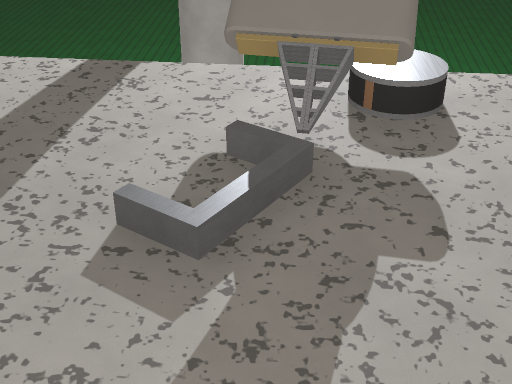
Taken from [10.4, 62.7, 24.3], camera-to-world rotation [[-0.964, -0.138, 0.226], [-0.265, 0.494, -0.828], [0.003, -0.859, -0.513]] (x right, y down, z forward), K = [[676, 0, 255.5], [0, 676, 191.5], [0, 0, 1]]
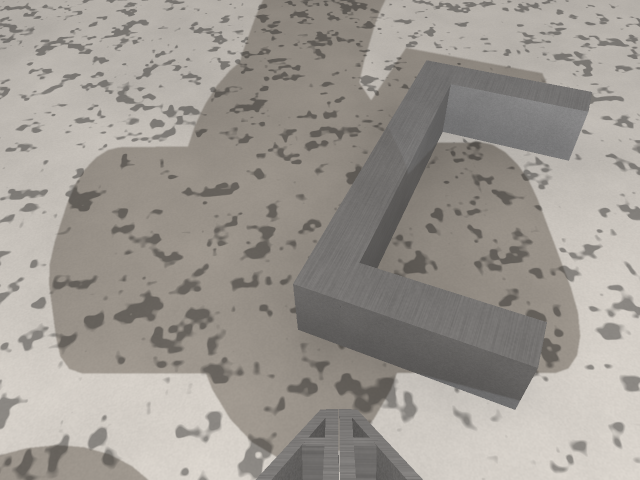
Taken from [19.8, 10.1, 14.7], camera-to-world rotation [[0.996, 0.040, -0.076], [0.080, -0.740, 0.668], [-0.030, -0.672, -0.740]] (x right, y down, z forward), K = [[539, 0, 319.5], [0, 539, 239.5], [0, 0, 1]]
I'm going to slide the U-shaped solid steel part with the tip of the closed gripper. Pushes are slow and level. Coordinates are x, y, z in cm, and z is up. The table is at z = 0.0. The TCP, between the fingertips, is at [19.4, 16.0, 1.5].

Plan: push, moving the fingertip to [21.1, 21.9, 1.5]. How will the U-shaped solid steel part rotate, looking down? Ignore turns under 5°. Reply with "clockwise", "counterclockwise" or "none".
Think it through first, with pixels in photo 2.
The push goes from [338, 418] to [402, 247].
In photo 2, it goes mostly up.
The center of mass is at [430, 189]. Projected to the push's height, it's at [430, 184].
The push's line passes through the center of mass.
Pushing up, through the center of mass, slides it with almost no turn.
Answer: none

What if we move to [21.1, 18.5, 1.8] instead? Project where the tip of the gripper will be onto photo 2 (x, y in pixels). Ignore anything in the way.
[406, 330]

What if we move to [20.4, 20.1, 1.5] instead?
[378, 291]

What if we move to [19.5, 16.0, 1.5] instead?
[344, 418]

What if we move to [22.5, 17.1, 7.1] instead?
[509, 244]
